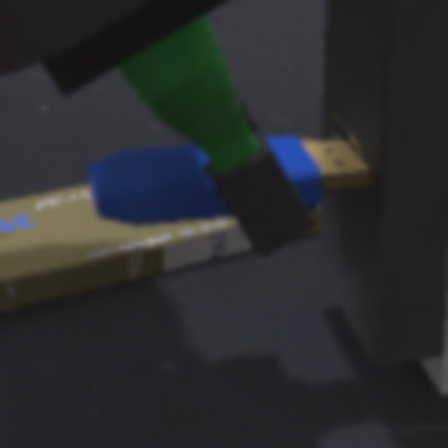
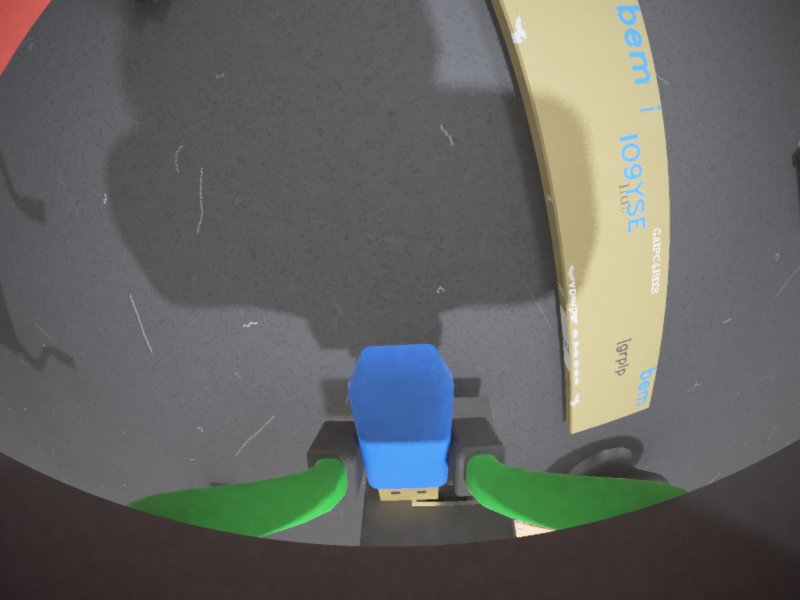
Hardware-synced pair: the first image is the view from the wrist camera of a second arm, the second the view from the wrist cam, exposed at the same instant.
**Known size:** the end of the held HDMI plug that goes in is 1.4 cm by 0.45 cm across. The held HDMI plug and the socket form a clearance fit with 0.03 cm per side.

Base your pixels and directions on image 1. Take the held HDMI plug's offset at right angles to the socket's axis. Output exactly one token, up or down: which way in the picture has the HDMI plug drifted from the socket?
down
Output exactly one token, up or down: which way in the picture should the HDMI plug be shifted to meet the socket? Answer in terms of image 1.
up
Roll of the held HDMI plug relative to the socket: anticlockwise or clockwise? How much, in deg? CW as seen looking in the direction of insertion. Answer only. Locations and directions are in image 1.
Anticlockwise, 2°
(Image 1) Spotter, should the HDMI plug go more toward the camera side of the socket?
No
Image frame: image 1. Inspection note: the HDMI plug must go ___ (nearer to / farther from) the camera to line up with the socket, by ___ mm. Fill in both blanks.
Farther from, 8 mm
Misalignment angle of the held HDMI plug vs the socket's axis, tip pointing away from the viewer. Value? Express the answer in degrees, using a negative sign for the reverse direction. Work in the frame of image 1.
+2
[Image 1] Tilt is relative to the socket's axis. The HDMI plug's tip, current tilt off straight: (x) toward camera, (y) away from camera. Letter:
y
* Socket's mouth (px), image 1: (344, 145)
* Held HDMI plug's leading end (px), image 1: (357, 166)
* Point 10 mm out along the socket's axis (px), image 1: (291, 150)
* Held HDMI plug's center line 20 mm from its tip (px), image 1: (245, 177)
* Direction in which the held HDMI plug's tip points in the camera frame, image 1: [0.92, -0.06, 0.38]
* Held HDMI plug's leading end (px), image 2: (409, 492)
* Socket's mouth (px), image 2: (445, 493)
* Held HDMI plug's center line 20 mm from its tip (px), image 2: (405, 448)
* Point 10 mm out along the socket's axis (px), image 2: (448, 473)
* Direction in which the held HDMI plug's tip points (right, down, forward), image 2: [0.05, 0.85, 0.52]
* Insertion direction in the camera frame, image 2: [0.02, 0.85, 0.52]
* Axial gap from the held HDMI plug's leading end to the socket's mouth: 0 mm
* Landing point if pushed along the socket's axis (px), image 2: (409, 493)
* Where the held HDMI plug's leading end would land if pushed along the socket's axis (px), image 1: (359, 166)
